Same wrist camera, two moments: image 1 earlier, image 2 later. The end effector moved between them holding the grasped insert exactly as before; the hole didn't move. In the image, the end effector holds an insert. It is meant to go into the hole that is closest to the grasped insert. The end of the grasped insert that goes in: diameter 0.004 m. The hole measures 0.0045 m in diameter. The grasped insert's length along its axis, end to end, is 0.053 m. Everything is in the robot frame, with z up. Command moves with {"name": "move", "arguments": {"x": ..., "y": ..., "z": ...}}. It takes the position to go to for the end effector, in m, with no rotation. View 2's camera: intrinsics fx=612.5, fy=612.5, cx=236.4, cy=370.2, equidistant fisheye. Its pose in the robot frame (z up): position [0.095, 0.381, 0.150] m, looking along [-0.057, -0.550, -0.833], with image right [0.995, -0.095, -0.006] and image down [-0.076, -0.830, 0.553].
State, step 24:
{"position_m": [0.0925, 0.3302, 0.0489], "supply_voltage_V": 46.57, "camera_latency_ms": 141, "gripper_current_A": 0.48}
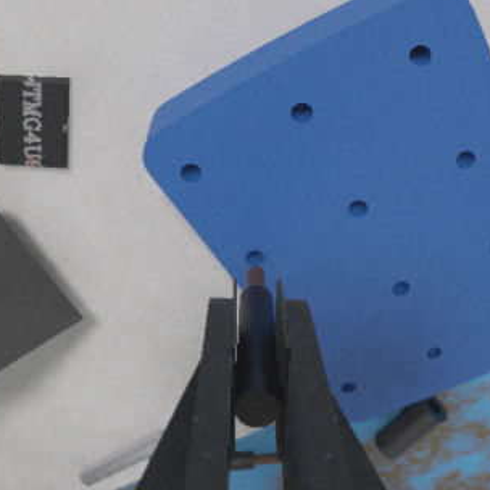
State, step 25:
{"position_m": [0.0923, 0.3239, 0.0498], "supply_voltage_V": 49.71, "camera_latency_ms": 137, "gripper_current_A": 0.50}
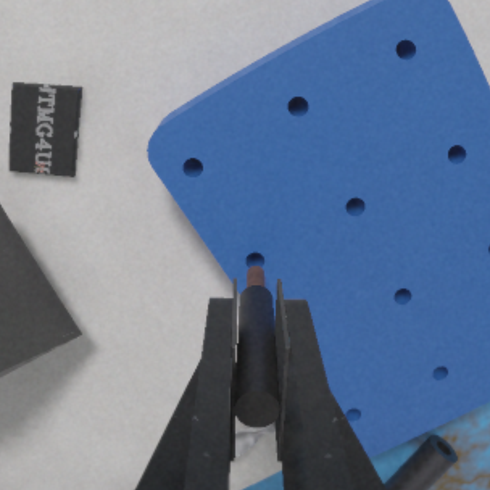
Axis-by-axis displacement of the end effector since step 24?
[-0.0002, -0.0063, 0.0009]
